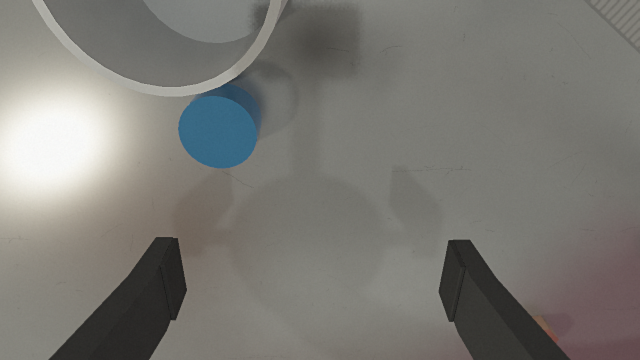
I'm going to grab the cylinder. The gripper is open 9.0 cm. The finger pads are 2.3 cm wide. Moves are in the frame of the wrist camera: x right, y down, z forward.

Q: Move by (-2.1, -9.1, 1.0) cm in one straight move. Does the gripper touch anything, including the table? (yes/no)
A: yes

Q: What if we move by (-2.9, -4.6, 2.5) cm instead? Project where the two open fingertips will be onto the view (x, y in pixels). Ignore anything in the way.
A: (130, 137) and (353, 140)

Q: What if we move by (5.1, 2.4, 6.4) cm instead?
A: (327, 287) and (508, 288)

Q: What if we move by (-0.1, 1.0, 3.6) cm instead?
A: (206, 270) and (415, 272)

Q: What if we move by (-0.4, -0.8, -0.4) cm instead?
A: (166, 242) and (433, 244)
